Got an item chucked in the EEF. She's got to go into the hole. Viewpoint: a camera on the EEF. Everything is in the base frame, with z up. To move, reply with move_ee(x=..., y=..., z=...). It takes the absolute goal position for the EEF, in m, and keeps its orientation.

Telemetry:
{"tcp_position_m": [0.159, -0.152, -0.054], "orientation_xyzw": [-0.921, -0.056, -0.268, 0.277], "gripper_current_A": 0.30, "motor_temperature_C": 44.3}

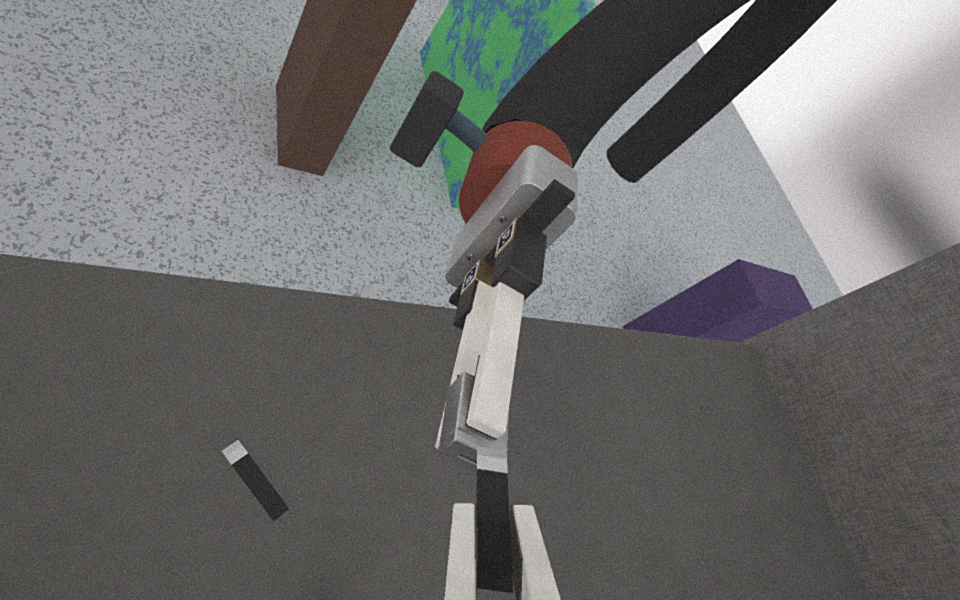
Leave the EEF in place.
move_ee(x=0.159, y=-0.152, z=-0.054)
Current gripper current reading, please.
0.30 A
